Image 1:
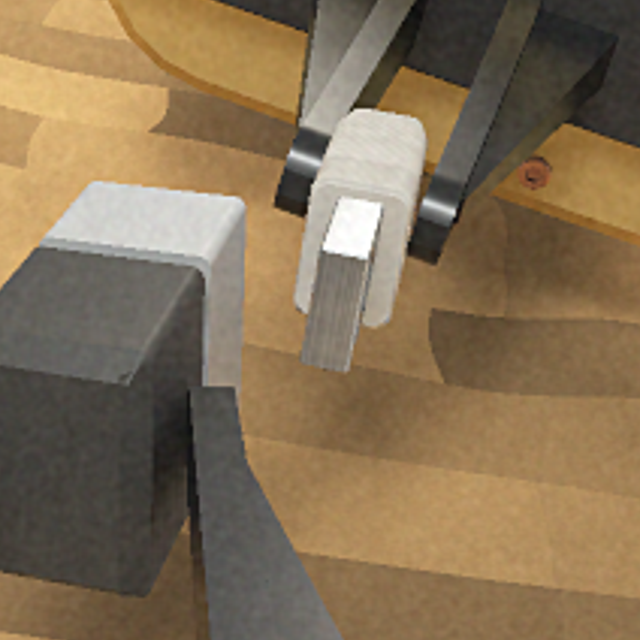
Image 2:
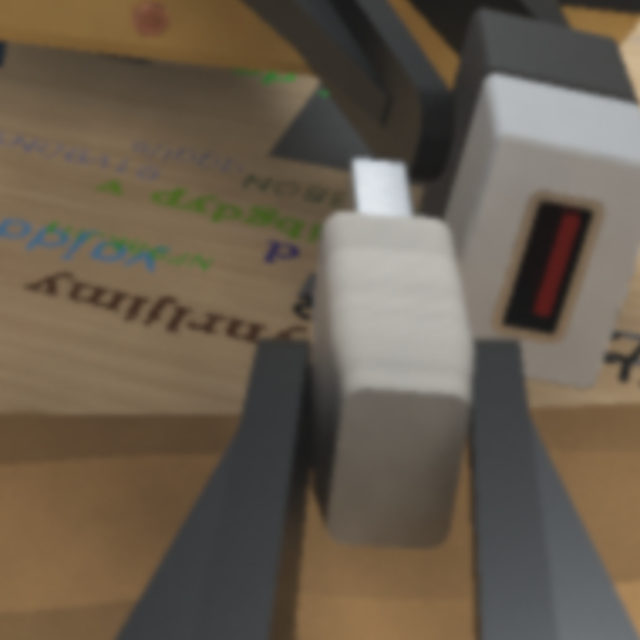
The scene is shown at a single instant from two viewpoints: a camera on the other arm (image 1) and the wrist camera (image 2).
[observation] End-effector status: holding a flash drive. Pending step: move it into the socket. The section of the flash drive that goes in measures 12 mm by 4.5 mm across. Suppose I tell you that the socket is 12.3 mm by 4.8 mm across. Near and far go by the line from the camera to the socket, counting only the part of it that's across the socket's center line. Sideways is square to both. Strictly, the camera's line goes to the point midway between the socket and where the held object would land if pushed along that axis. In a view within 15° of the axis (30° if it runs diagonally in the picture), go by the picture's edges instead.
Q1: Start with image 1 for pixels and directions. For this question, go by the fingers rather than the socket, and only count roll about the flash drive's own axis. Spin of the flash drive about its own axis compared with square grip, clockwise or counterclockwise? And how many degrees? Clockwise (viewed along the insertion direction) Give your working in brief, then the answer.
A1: Across its leading end, its midline runs from [308, 307] to [358, 317]
Square in the fingers, that would run from [309, 304] to [357, 320]
So it's rolled about 8° clockwise
Answer: Clockwise, 8°

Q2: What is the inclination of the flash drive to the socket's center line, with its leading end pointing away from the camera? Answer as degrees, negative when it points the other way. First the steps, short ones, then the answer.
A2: Leading end at [333, 312]
30 mm back along its center line: [372, 185]
If it were straight, that would be at [385, 186]
The difference has a component of 4.7 px away from the camera
At about 8.81 px/mm, that's 4.7 / 8.81 = 0.5 mm
Its tail end leans asin(0.5 / 30) = 1° that way, so its leading end points towards the camera
Answer: -1

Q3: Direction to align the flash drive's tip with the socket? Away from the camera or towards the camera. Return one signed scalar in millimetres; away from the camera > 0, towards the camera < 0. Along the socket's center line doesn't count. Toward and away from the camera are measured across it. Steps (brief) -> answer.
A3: Image 1: leading end at [333, 312], socket at [165, 299]
Image 2: leading end at [369, 225], socket at [547, 268]
Let g be the gap along the axis, d the offset away from image 1's camera, and s the offset to the right in image 1
s ≈ 13.8 mm
In image 1 it looks 6.8 mm out along the axis: 0.51 g - 0.86 d + 0.08 s = 6.8
In image 2 it looks -6.2 mm out along the axis: 0.48 g + 0.88 d - 0.04 s = -6.2
Solving: g = 0.2 mm, d = -6.5 mm
Answer: 6.5

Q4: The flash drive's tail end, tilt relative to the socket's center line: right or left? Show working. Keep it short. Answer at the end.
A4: Leading end at [333, 312]
30 mm back along its center line: [372, 185]
If it were straight, that would be at [385, 186]
The difference has a component of 11.3 px left
At about 9.54 px/mm, that's 11.3 / 9.54 = 1.2 mm
Its tail end leans asin(1.2 / 30) = 2° that way, so its leading end points right
Answer: Left

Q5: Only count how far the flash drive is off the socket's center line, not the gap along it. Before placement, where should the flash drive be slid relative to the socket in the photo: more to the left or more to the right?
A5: It should be slid more to the left.

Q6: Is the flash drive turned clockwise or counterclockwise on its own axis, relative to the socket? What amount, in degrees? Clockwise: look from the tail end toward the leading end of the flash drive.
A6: Counterclockwise, 7°

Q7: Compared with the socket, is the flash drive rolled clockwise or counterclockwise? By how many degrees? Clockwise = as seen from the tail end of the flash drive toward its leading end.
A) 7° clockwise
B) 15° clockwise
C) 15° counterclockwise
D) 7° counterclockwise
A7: D
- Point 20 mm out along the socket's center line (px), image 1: [219, 214]
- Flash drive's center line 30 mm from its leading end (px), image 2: [392, 427]
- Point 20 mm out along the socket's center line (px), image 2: [572, 394]
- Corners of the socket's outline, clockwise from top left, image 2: [539, 198], [595, 209], [554, 335], [500, 325]
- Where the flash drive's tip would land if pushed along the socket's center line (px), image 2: [369, 224]
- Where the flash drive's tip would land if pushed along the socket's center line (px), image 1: [333, 313]

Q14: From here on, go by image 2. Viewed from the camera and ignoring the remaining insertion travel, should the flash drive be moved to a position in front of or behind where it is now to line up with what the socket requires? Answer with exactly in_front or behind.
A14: behind

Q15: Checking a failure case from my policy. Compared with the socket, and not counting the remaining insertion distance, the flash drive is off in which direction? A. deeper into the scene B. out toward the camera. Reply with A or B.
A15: B
